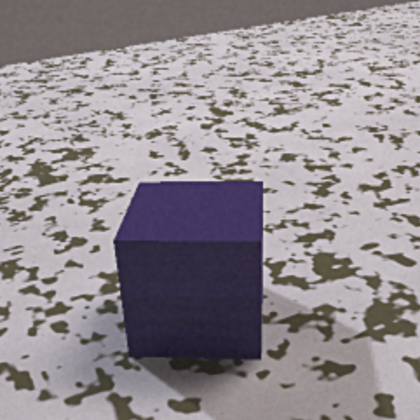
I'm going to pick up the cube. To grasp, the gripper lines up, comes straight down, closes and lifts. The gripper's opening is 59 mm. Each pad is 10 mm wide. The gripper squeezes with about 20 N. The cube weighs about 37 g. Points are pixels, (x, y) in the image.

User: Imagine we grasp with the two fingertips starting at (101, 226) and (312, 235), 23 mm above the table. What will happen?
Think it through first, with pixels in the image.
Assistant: Way in: clear.
The fingers overlap it by 11 mm from their tips.
Width at the pads: 34 mm
Once gripped, the pads press on it head-on.
Weight: about 37 g
Center of mass: (197, 266), 9 mm horizontally from the middle of where it's gripped
The pads can hold that.
Answer: It's held firmly, and lifts cleanly.
